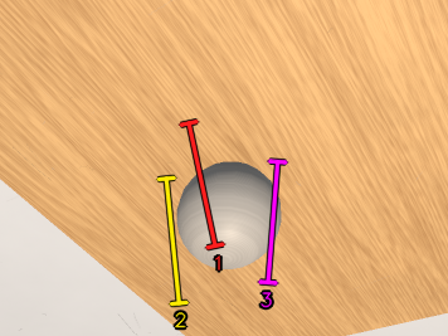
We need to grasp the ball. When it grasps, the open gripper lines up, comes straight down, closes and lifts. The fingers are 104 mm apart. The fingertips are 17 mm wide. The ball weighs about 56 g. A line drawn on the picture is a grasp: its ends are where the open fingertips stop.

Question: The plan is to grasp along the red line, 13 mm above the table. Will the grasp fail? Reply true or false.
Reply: false
